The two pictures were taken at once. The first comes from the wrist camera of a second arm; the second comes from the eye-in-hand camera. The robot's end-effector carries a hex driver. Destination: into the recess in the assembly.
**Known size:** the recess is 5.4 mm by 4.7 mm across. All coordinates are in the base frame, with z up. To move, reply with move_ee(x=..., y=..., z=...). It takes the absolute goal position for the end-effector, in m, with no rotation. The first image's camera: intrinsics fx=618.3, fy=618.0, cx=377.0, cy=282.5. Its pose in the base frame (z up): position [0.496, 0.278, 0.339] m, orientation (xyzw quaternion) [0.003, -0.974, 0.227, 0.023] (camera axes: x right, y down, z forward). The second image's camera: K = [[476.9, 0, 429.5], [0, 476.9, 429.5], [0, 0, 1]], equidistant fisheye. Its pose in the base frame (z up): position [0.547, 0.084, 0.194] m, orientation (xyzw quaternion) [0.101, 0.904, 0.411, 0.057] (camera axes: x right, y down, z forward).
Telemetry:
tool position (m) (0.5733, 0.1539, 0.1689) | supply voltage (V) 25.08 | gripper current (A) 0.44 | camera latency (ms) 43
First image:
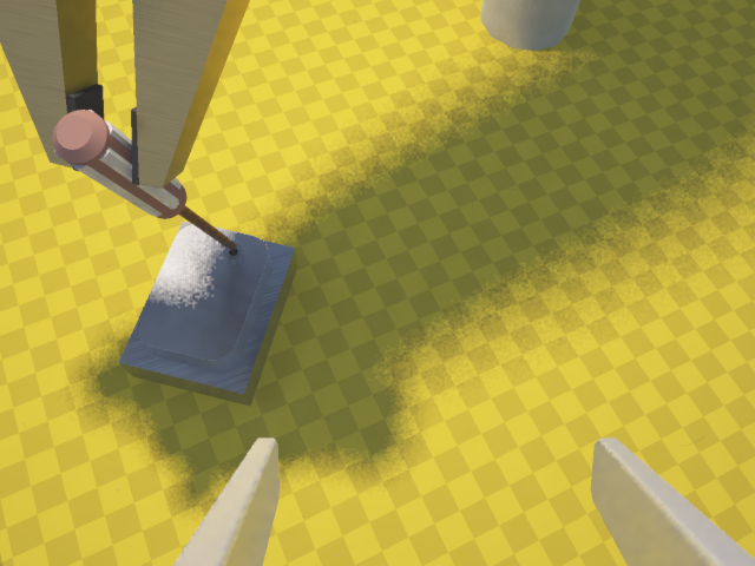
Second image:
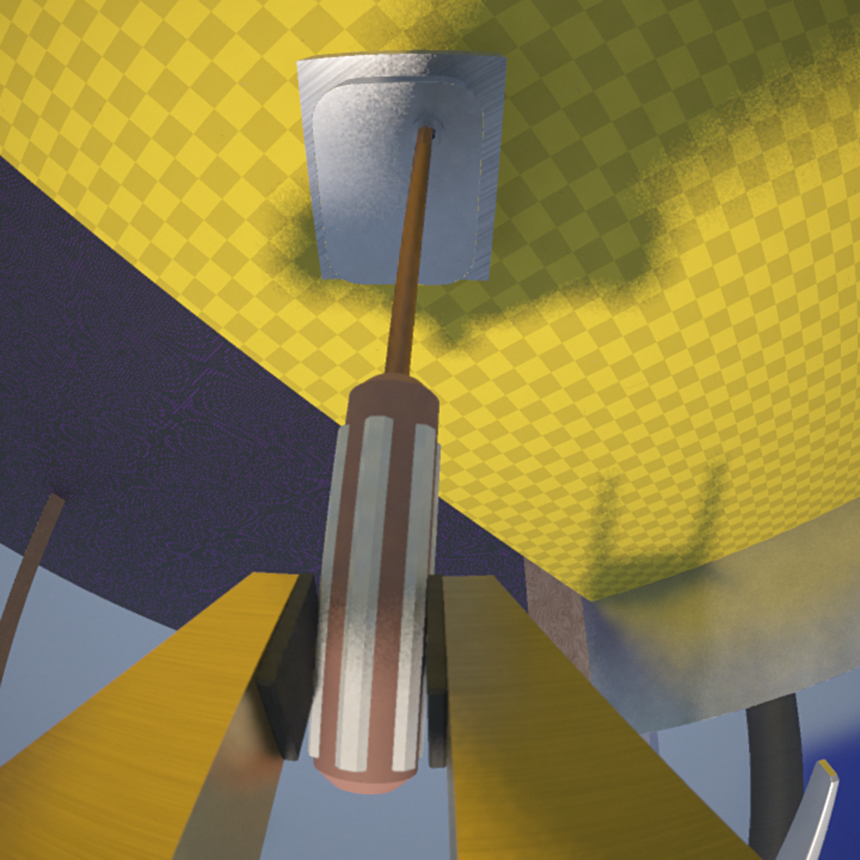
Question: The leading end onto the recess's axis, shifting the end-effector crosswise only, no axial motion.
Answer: move_ee(x=0.5732, y=0.1553, z=0.1689)
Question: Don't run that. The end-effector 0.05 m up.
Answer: move_ee(x=0.5733, y=0.1539, z=0.2189)
